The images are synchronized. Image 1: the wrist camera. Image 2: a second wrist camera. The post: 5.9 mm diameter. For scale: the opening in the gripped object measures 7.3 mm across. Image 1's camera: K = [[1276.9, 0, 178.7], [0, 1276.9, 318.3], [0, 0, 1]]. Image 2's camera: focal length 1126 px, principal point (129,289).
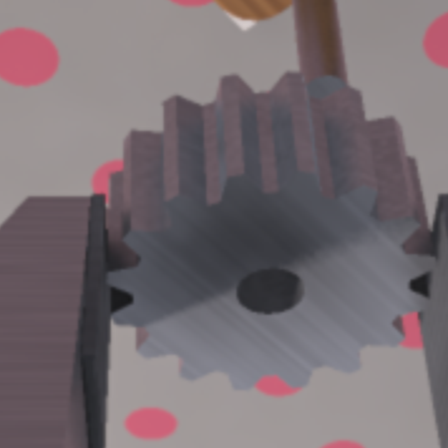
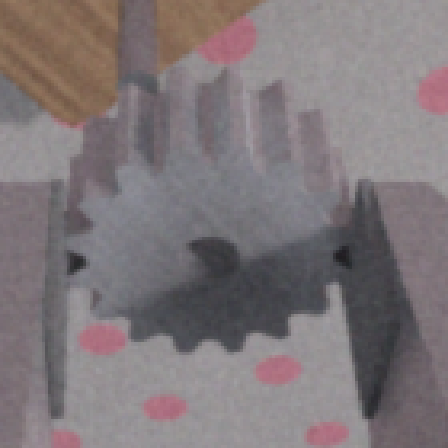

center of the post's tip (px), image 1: (325,95)
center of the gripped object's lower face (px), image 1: (262,192)
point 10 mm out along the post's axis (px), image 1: (332,147)
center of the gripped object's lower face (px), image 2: (205,177)
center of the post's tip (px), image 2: (137,87)
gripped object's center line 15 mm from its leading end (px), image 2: (209,258)
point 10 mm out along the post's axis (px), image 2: (138,134)
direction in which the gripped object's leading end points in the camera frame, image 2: [0.02, -0.72, 0.69]
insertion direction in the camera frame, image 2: [0.00, -0.74, 0.67]
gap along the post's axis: 18.1 mm
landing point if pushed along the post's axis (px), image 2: (199,89)
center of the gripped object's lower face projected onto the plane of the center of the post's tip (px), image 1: (255,93)

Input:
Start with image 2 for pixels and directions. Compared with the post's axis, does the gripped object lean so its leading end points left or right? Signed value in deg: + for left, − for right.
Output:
-1.0

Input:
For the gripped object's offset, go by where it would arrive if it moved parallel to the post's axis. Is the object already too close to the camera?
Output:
No

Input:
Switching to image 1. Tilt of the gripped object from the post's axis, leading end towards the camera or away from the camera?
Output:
towards

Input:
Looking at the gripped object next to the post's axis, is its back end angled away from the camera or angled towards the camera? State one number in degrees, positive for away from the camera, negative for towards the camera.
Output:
2.1

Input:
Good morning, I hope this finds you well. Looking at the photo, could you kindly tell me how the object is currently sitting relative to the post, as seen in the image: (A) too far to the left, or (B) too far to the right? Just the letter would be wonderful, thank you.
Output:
A

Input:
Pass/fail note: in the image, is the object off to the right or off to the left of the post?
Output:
Off to the left
